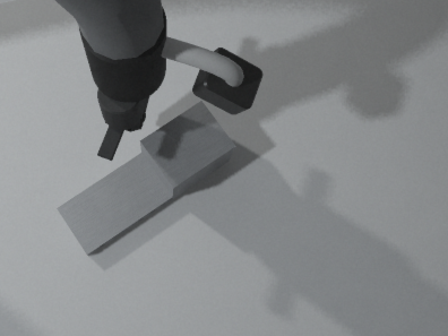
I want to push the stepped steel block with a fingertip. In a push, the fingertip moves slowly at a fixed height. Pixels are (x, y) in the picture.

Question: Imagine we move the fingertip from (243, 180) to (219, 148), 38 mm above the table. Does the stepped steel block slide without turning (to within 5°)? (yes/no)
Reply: no

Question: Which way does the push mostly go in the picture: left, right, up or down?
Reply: up
